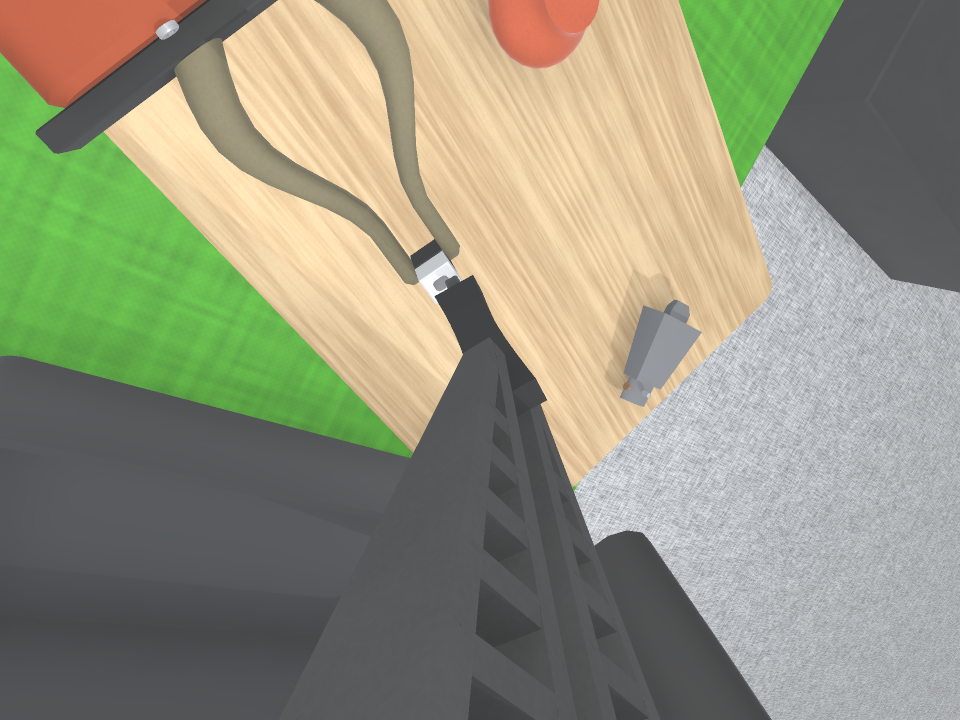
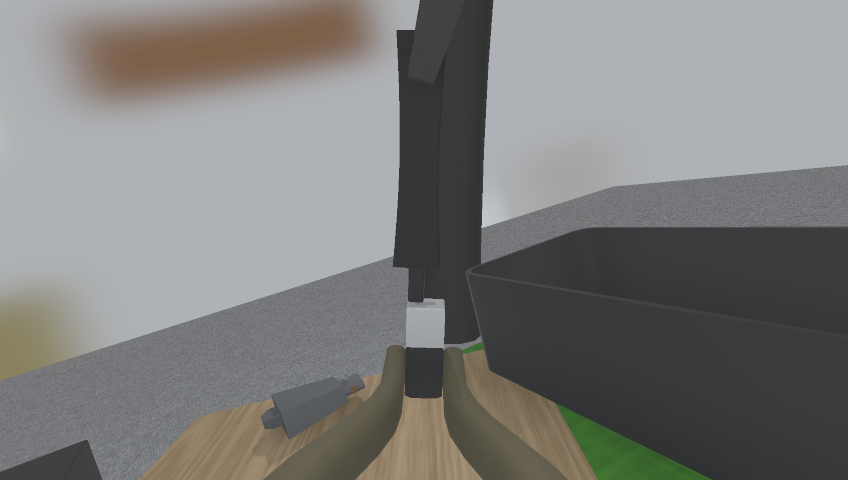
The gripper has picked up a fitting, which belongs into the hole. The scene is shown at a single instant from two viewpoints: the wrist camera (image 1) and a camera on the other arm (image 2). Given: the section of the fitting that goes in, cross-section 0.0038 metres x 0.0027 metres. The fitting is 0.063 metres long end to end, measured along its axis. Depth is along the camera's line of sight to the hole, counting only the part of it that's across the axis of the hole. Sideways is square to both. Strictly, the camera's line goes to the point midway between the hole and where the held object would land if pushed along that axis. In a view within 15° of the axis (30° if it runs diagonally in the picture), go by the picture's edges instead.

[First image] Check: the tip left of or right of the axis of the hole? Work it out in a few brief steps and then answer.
Tip at (452, 281), hole at (441, 283)
Gap along the axis ≈ 0.2 mm
Pushed straight in, it lands at (452, 281)
Its miss has a component of 10.2 px right
Scale that way ≈ 3.78 px/mm
Offset = 10.2 / 3.78 = 2.7 mm
Final answer: Right

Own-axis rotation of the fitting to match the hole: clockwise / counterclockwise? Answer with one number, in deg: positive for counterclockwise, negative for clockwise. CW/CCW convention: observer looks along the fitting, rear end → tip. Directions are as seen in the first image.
5

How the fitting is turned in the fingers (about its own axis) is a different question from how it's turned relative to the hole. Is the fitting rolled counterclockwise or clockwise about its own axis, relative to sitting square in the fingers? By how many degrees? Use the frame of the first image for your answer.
Clockwise, 10°

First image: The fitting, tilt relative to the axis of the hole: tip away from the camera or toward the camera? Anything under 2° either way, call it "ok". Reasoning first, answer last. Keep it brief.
If it were straight, the fitting would be seen about 22° from end-on
It's seen about 22° from end-on
Its rear end leans 22 - 22 = 0°
Final answer: ok
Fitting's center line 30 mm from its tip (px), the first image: (475, 327)
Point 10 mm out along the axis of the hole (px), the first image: (448, 297)
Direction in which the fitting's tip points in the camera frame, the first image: [-0.21, -0.45, 0.87]
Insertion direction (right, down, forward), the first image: [-0.21, -0.45, 0.87]
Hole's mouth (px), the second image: (426, 303)
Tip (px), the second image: (415, 300)
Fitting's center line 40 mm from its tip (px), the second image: (420, 135)
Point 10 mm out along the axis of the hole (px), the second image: (427, 263)
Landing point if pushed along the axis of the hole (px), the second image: (415, 301)

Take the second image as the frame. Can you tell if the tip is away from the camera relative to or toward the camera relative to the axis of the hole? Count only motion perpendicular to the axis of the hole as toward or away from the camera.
Away

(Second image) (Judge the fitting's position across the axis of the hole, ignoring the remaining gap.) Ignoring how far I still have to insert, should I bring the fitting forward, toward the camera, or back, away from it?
I should bring it forward.

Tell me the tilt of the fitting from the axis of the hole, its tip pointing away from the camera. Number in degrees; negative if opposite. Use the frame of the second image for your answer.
0
